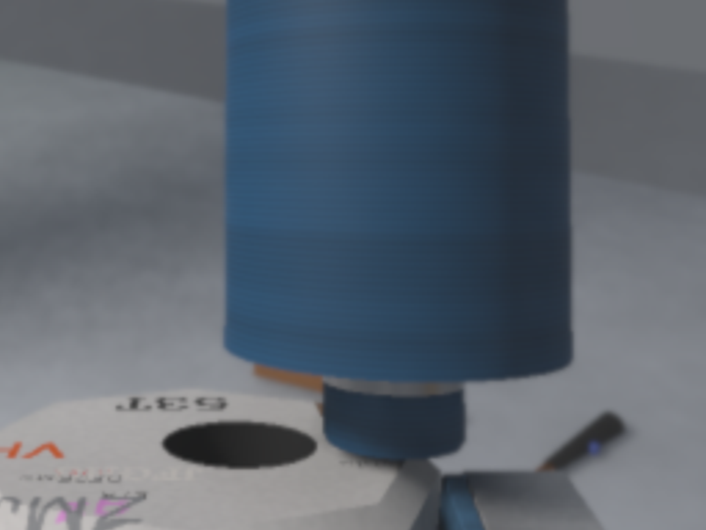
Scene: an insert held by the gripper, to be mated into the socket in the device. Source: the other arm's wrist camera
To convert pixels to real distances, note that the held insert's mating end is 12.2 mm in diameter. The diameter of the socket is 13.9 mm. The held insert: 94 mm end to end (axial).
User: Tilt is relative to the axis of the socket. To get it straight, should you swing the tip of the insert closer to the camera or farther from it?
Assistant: farther
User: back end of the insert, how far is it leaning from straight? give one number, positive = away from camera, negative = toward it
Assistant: +2°
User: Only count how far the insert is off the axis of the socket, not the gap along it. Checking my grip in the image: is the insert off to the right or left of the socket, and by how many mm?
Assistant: Right, 13 mm
